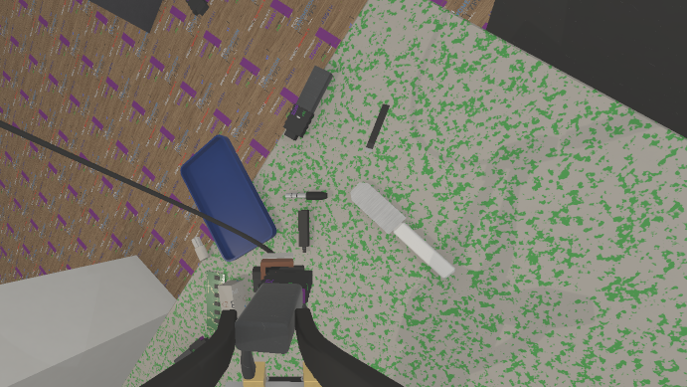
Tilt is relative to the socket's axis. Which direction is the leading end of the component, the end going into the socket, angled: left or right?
right
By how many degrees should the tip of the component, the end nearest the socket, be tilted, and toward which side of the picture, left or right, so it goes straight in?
9° to the left
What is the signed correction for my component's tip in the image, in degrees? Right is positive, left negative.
-9°
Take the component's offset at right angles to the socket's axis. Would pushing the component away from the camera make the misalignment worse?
No
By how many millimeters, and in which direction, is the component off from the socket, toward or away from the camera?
2.7 mm toward the camera
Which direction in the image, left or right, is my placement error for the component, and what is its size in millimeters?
Right, 9.9 mm
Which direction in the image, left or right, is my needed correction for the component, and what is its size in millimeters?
Left, 9.9 mm
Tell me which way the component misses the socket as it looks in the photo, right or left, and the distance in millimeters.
Right, 9.9 millimeters
